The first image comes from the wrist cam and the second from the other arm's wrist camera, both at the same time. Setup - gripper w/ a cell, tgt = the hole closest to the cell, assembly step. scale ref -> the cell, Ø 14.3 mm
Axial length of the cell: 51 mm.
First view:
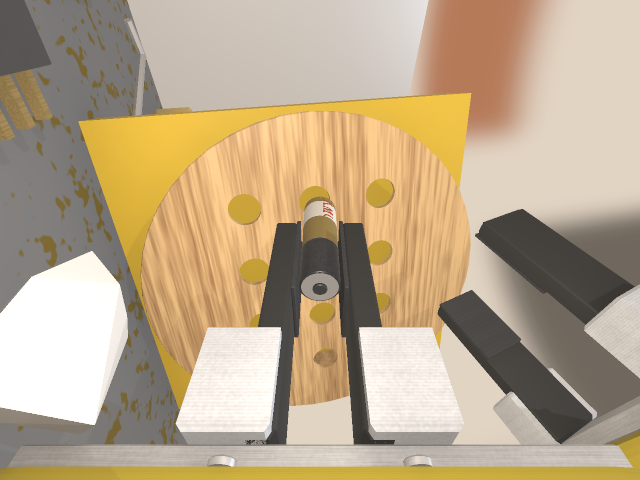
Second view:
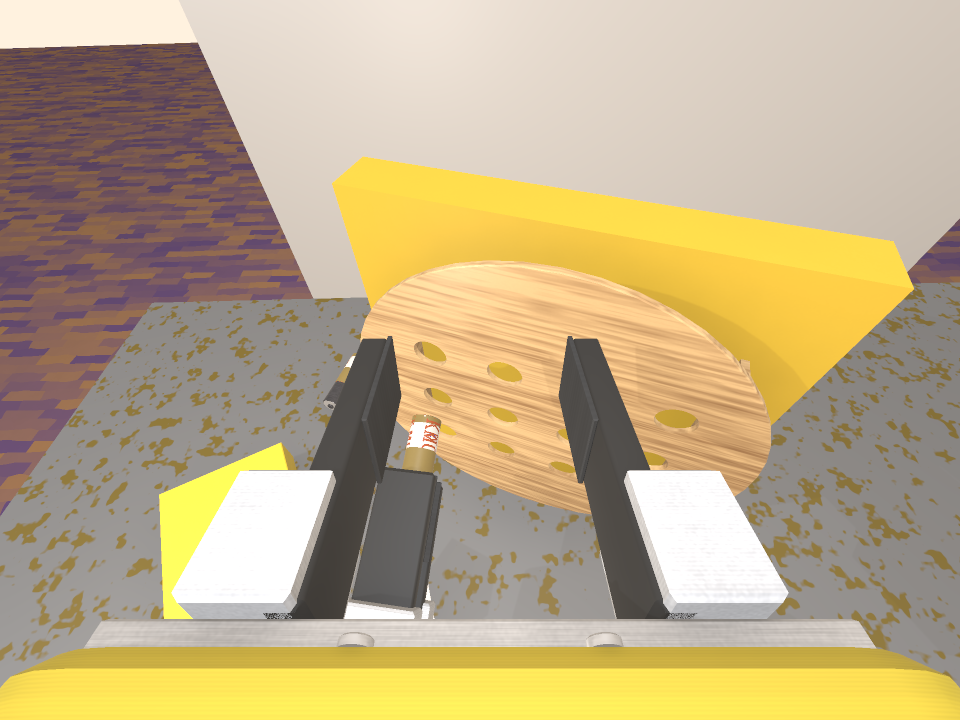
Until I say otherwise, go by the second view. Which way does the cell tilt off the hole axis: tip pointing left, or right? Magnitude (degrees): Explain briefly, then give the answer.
Tip at (427, 418)
20 mm back along its center line: (419, 459)
If it were straight, that would be at (408, 454)
The difference has a component of 11.9 px right
At about 2.15 px/mm, that's 11.9 / 2.15 = 5.5 mm
Its tail end leans asin(5.5 / 20) = 16° that way, so its tip points left
Final answer: left, 16°

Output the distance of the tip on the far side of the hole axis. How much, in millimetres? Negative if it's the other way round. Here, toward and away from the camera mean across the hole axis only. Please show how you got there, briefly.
The second view: tip at (427, 418), hole at (437, 397)
The first view: tip at (319, 209), hole at (314, 201)
Let g be the gap along the axis, d the offset away from the second view's camera, and s the offset to the right in the second view
s ≈ 0.0 mm
In the second view it looks 11.6 mm out along the axis: 0.88 g + 0.48 d = 11.6
In the first view it looks 4.5 mm out along the axis: 0.35 g - 0.69 d + 0.63 s = 4.5
Solving: g = 13.1 mm, d = 0.1 mm
Final answer: 0.1

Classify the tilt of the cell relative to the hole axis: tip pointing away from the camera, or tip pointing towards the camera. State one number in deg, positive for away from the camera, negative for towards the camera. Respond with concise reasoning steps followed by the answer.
If it were straight, the cell would be seen about 65° from end-on
It's seen about 73° from end-on
Its tail end leans 73 - 65 = 8° away from the camera, so its tip points towards the camera
Final answer: -8
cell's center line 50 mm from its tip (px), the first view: (319, 287)
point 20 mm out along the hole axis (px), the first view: (323, 214)
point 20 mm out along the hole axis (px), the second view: (421, 430)
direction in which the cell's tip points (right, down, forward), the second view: [0.12, -0.89, 0.44]
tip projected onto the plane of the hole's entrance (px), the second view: (437, 397)
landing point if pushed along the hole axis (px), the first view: (314, 201)
